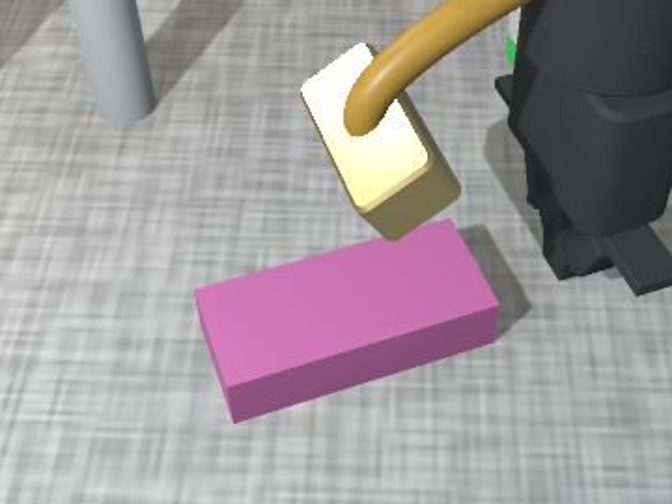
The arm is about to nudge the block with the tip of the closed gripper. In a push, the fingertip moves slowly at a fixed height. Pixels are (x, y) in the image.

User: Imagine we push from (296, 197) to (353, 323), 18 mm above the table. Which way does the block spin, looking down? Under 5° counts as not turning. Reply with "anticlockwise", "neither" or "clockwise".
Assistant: neither
